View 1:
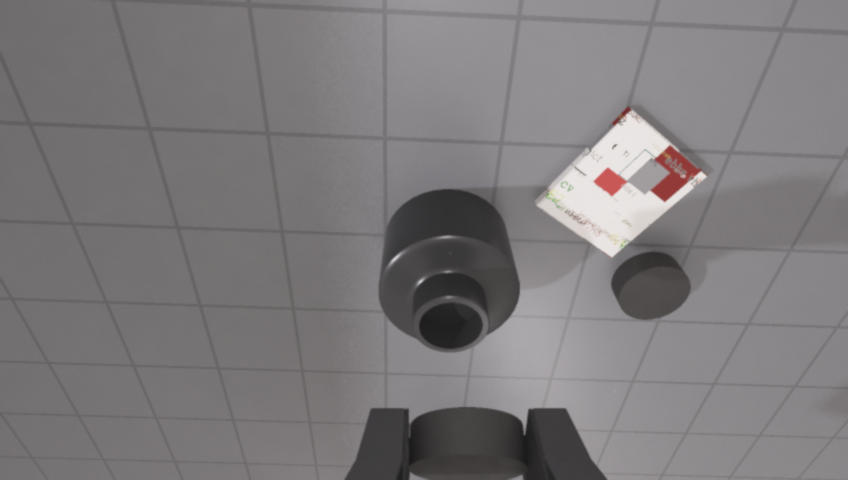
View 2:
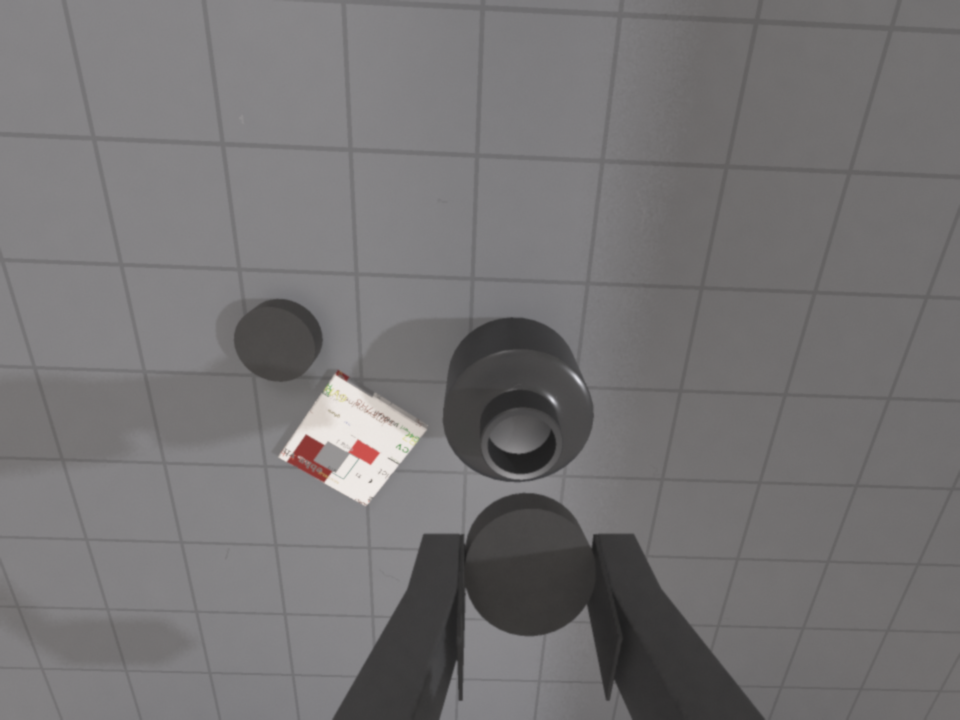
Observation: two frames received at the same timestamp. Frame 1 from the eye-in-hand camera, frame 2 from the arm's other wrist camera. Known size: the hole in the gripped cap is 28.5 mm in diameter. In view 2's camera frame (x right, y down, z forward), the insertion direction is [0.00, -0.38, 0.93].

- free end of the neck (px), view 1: (450, 326)
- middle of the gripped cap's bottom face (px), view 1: (466, 425)
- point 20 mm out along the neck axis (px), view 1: (453, 370)
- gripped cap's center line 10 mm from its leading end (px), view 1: (467, 464)
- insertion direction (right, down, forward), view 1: [0.00, -0.56, 0.83]
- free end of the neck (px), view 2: (521, 445)
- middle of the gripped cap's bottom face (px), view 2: (525, 551)
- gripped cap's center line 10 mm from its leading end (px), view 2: (529, 570)
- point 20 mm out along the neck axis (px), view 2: (527, 481)
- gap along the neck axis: 43.8 mm
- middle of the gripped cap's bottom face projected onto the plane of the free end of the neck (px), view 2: (514, 456)
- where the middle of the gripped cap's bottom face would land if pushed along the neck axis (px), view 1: (457, 317)
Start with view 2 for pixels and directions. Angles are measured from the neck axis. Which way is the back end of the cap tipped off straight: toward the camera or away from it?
The back end is tipped toward the camera.
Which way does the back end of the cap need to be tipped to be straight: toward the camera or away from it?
The back end needs to be tipped away from the camera.
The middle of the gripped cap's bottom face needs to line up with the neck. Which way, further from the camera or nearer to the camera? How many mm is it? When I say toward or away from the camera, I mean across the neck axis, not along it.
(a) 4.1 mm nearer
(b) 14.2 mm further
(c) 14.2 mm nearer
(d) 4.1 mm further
a
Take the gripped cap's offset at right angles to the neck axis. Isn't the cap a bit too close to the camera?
No
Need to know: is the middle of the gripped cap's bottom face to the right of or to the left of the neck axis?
left
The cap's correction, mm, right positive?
2.9 mm
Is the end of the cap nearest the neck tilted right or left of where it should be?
left
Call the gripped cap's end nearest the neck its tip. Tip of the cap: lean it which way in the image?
Right
